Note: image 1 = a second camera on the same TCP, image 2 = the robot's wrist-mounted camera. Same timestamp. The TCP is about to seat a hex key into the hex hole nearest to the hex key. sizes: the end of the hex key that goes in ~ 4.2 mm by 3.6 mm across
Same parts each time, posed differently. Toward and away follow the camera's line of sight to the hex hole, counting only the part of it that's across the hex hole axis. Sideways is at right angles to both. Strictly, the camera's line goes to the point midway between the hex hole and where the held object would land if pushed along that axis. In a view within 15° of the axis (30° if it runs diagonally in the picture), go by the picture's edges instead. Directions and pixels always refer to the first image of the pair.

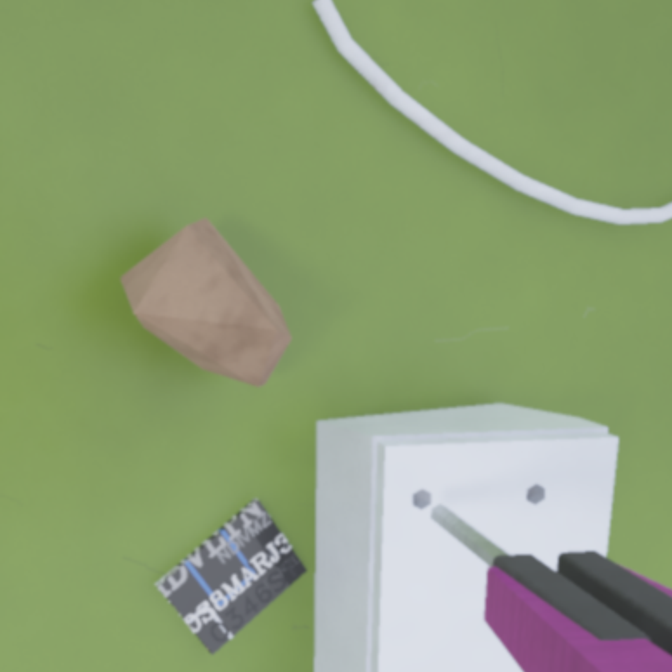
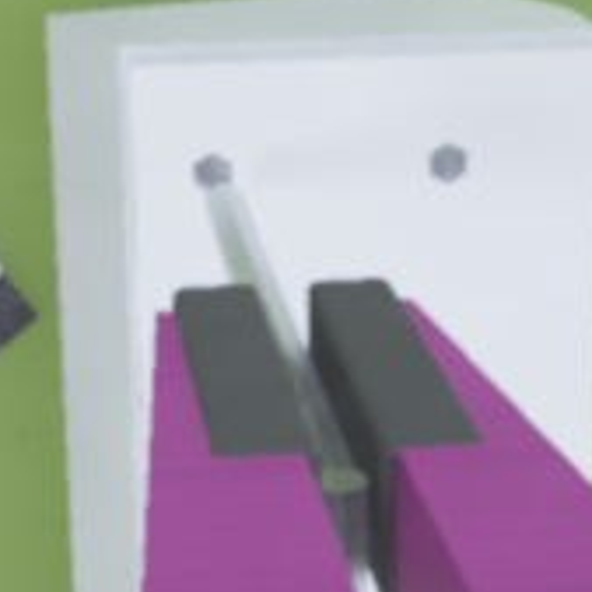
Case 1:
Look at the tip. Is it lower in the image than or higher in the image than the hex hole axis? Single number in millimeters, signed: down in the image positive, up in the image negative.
0.0
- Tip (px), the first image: [439, 512]
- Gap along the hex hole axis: 12.0 mm

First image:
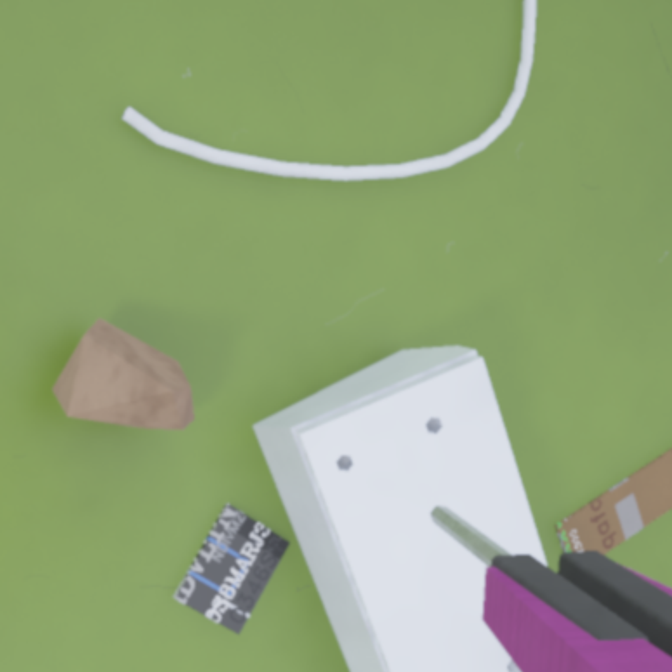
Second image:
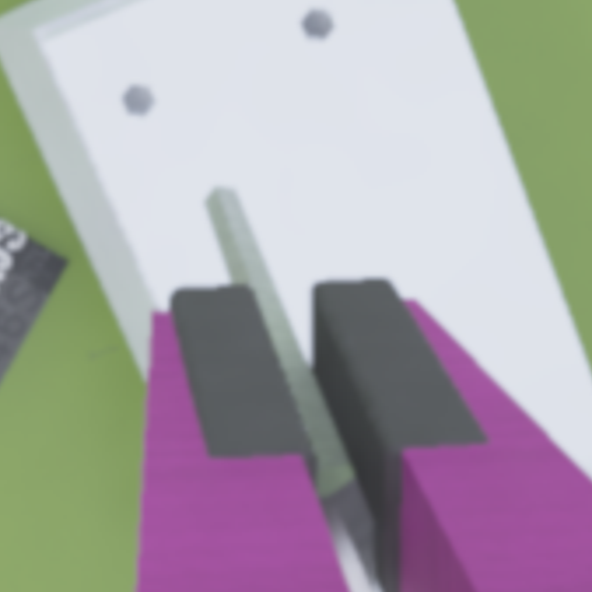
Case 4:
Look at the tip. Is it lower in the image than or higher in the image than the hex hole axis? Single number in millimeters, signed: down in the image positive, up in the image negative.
-1.6
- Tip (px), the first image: [438, 513]
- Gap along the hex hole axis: 61.7 mm

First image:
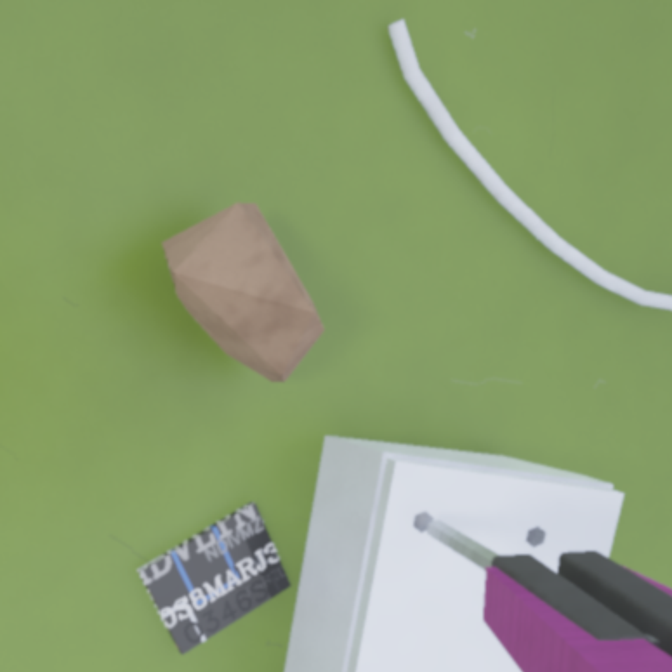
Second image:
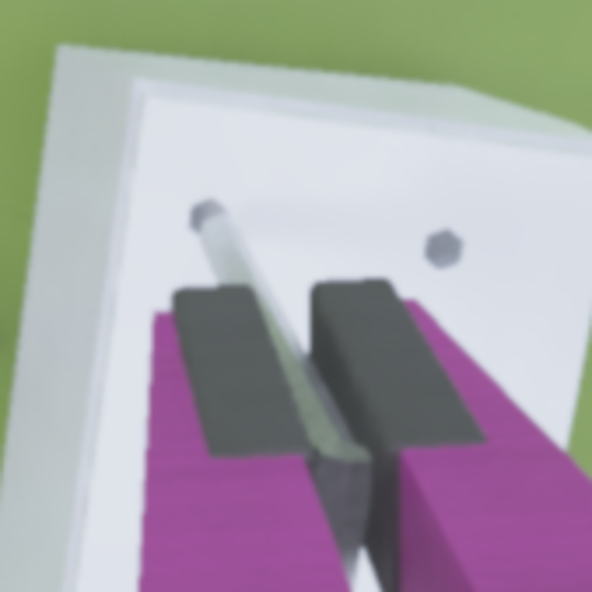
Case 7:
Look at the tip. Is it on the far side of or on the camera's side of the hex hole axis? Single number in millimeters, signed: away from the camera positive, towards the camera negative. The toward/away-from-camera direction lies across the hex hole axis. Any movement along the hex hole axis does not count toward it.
0.2
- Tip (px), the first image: [435, 529]
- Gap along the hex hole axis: 7.4 mm

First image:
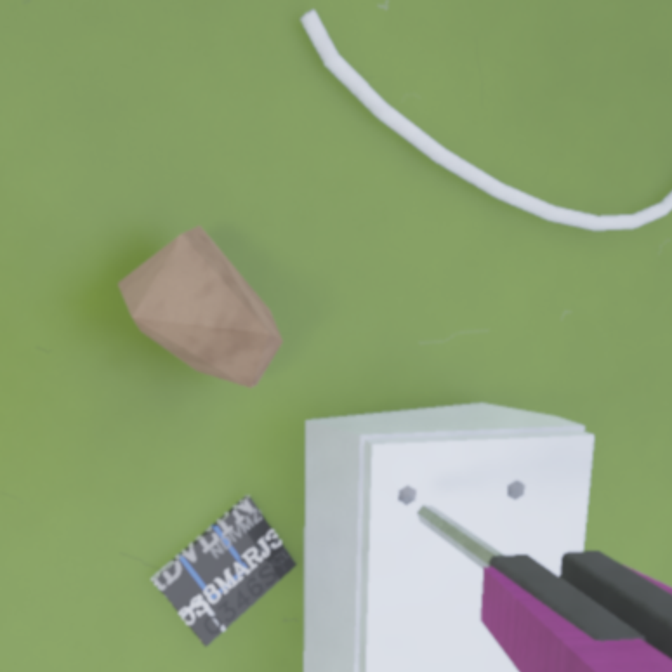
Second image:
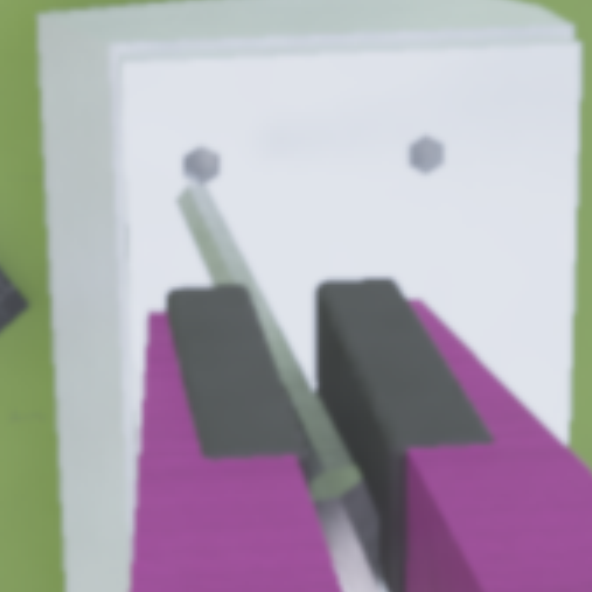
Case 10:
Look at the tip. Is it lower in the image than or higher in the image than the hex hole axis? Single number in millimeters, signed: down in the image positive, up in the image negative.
-1.3
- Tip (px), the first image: [425, 513]
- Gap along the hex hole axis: 21.0 mm

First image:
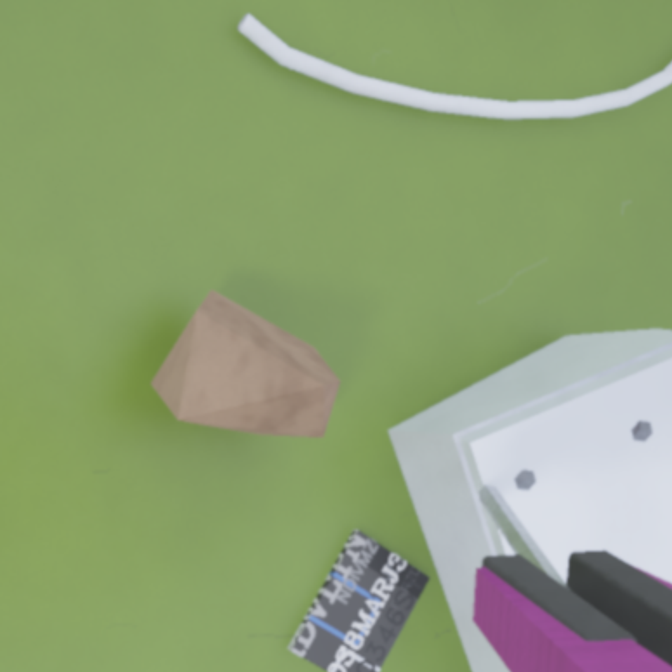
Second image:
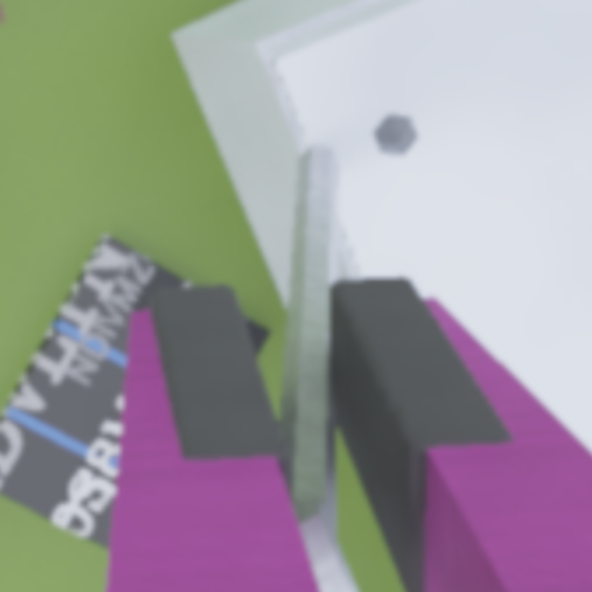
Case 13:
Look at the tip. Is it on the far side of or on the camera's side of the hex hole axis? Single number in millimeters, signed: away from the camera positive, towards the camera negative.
-5.7
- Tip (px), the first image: [487, 493]
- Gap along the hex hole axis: 0.4 mm
